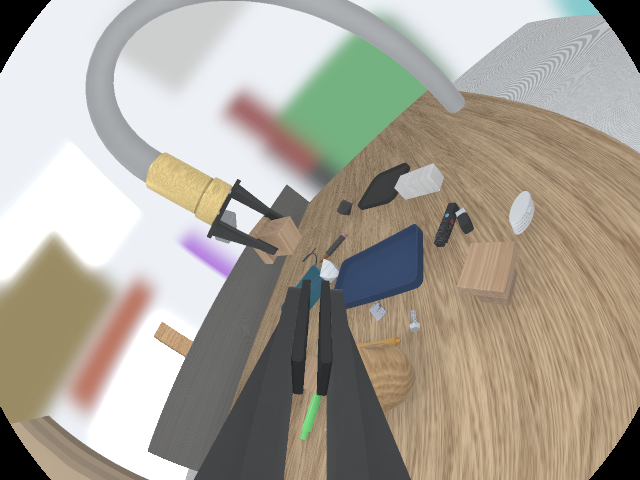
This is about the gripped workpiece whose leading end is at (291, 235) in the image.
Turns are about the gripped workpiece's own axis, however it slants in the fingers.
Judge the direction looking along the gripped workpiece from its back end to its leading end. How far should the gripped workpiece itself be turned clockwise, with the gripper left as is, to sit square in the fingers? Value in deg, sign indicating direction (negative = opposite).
15.7

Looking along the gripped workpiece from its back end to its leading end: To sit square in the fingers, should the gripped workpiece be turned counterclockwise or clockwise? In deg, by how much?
Clockwise, 15.7°
